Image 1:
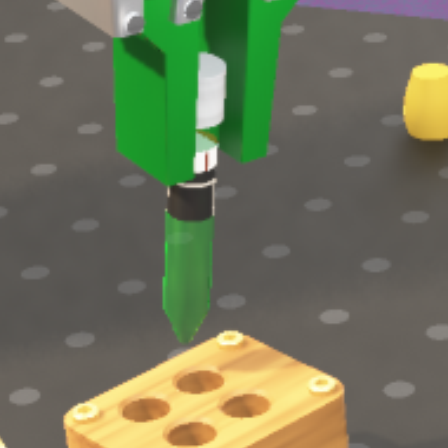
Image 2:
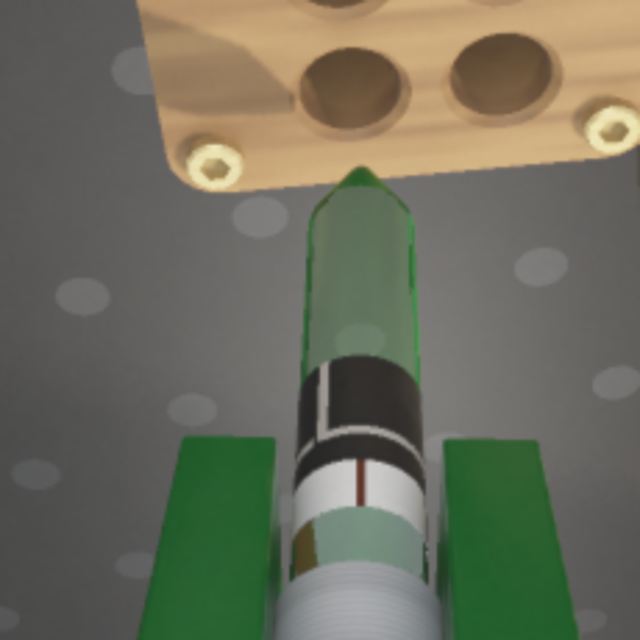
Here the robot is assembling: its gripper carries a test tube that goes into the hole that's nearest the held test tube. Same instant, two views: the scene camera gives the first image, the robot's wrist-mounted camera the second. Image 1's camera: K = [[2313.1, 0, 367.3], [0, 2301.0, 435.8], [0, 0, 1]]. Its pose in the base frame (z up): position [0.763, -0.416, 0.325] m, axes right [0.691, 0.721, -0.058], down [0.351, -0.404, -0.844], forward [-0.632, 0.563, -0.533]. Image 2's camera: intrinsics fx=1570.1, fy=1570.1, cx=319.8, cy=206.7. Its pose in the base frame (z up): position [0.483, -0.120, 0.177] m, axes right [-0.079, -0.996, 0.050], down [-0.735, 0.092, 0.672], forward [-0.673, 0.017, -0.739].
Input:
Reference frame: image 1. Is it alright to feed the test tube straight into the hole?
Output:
No. Tilt the test tube's rear end 8° to the left and 4° further from the camera, pivoting on its tip. Move the test tube 2.6 mm to the right and 2.9 mm nearer to the camera. Then guide it straight in.
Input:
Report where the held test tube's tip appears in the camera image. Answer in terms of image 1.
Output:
(185, 340)
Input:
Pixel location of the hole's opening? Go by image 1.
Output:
(200, 379)
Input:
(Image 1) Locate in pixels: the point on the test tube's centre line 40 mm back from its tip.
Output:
(191, 197)
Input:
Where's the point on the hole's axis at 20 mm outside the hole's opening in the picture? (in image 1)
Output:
(191, 308)
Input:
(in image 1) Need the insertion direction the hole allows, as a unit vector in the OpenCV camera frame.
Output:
[0.06, 0.84, 0.53]
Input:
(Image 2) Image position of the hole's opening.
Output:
(350, 94)
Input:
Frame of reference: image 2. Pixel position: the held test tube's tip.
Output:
(361, 176)
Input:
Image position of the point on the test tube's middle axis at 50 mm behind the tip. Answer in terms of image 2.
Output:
(359, 510)
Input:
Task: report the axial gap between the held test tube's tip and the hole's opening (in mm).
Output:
9.6 mm
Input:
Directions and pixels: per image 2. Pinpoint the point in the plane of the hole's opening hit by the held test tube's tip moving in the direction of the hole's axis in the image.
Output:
(355, 120)
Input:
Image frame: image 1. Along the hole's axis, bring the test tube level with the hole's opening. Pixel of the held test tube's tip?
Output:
(188, 374)
